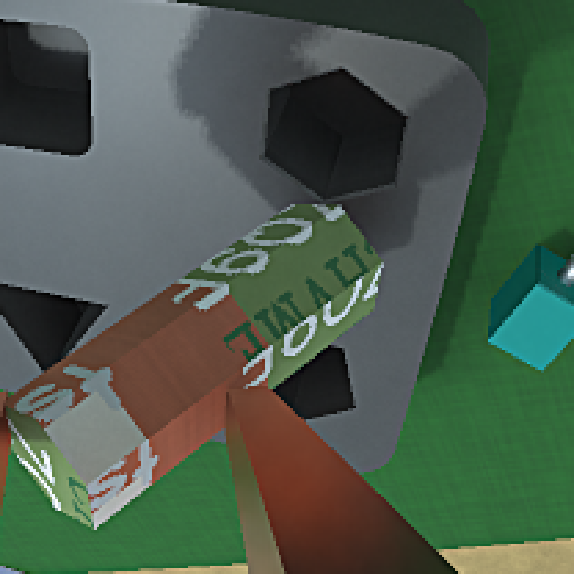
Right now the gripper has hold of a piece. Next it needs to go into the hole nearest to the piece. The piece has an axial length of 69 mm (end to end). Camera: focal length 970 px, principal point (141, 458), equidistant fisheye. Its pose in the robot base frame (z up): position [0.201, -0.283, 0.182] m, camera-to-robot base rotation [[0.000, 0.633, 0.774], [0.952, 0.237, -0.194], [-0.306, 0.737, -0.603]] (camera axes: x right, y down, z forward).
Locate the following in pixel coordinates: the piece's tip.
(333, 256)
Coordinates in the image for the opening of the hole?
(332, 138)
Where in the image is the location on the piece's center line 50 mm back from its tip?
(135, 400)
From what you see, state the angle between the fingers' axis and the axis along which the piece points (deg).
55°
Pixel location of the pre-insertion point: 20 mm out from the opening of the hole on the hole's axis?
(314, 196)
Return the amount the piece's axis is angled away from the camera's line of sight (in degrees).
53°
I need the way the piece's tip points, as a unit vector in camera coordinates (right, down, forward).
[0.74, -0.57, 0.35]
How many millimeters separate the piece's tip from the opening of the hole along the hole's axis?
10 mm
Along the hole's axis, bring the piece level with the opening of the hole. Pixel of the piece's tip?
(341, 226)
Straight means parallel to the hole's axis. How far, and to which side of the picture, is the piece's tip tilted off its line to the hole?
29° to the right
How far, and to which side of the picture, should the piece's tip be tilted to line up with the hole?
29° to the left
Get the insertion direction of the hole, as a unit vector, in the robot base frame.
[0.00, 0.00, -1.00]
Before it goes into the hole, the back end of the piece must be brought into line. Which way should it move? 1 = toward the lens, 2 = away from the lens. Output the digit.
1
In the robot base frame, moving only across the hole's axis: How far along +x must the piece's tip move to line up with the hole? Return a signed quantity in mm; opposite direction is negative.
-19
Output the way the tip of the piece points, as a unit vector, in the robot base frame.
[-0.09, 0.50, -0.86]
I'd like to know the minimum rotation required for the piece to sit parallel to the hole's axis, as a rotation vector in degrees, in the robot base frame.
[-30, -5, 0]
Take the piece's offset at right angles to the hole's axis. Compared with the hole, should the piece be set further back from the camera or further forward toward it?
Further forward
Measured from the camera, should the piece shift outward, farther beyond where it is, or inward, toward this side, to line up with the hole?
Inward
